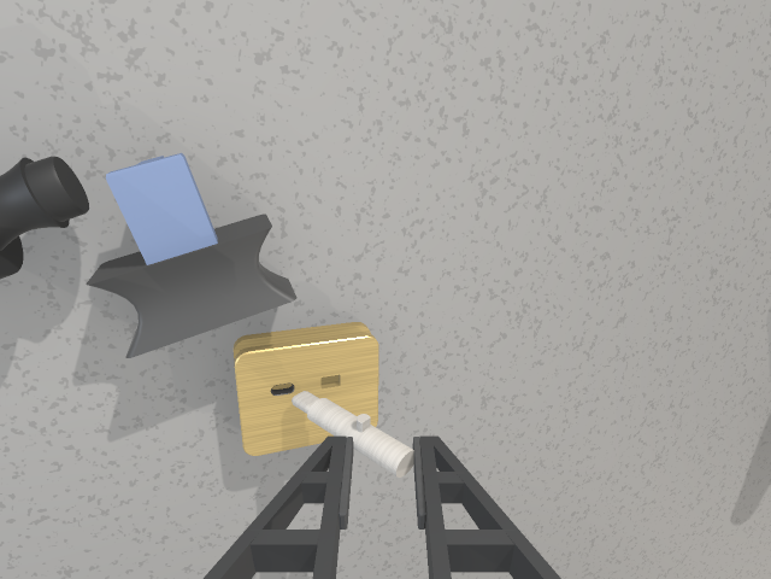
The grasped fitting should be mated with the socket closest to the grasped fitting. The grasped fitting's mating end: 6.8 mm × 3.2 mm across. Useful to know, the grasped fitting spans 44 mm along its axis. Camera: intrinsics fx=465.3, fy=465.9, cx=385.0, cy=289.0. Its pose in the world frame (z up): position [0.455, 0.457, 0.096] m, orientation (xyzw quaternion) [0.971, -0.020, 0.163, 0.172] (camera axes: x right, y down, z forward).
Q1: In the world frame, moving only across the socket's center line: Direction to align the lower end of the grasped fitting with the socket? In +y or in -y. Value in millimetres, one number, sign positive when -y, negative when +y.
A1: -2.2
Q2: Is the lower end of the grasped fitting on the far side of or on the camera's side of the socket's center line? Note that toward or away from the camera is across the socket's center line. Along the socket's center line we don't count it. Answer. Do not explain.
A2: far side
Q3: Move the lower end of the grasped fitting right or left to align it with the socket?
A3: left
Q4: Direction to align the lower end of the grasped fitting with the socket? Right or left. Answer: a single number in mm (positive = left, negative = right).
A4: 4.3
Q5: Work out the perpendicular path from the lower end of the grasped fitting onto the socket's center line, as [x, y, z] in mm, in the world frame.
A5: [-4.7, 2.2, 0.0]
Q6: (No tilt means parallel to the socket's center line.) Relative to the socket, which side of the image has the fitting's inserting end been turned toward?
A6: Left
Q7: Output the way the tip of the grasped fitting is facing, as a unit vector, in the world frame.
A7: [-0.50, 0.02, -0.86]
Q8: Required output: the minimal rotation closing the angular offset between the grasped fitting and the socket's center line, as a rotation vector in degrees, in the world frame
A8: [-1, -30, 0]
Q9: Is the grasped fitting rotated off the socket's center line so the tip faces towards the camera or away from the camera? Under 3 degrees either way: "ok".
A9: towards
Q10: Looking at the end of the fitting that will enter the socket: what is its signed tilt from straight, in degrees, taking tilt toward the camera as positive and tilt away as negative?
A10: 7°
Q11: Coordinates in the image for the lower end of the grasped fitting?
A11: [299, 397]
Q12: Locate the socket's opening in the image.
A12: [282, 389]
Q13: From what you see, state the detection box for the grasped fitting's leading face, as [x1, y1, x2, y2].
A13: [291, 391, 306, 403]
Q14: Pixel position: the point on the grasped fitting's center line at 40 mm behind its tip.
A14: [394, 456]
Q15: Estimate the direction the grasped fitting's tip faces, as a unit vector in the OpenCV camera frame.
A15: [-0.75, -0.26, 0.60]
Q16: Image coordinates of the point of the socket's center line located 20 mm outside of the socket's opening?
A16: [291, 426]
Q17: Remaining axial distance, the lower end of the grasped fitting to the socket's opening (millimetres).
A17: 2.6 mm
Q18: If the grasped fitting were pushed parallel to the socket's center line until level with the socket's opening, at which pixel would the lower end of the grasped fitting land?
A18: [297, 392]
